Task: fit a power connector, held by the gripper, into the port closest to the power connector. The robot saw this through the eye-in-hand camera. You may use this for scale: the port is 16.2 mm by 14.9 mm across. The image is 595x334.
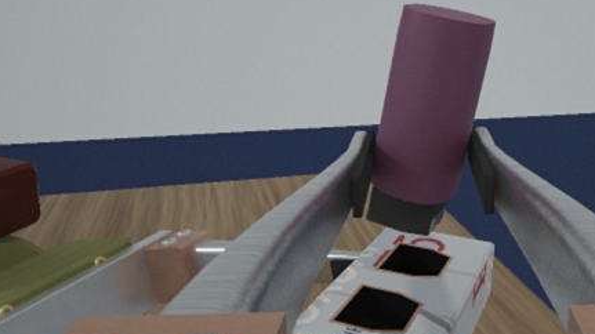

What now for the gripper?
Swing the power connector's rear end 8° left and 3° to the far side, pivoting on its tip. Move the power connector 3.0 mm right and 7.6 mm to the far side. Then slide it straight in.

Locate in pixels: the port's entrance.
(416, 261)

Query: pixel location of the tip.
(406, 218)

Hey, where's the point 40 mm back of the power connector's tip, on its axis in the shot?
(441, 55)

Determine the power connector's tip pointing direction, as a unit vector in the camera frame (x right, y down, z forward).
[-0.19, 0.94, 0.30]

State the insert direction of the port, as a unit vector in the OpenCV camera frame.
[-0.05, 0.97, 0.25]

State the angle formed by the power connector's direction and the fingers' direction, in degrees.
86°

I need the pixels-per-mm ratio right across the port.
3.9

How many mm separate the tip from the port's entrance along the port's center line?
14.8 mm

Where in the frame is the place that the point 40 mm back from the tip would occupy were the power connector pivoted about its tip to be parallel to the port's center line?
(415, 51)

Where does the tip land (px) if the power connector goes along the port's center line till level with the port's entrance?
(404, 274)
